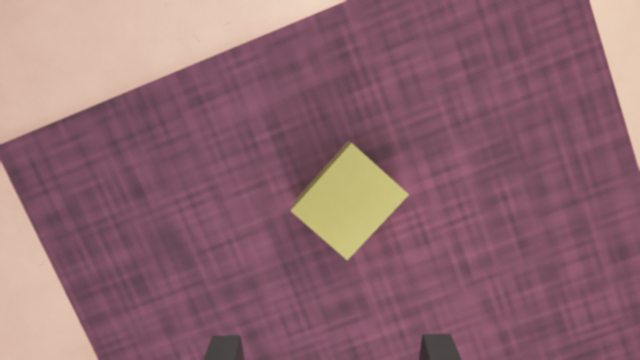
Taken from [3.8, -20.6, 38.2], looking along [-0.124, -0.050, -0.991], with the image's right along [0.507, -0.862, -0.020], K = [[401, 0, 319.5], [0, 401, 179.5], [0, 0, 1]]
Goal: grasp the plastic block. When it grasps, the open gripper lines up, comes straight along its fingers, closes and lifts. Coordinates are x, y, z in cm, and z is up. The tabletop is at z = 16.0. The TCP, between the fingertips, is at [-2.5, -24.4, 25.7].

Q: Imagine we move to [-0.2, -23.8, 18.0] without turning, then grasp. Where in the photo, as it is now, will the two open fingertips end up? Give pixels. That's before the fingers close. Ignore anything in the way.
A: [285, 227] and [400, 226]

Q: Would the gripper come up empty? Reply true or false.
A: true
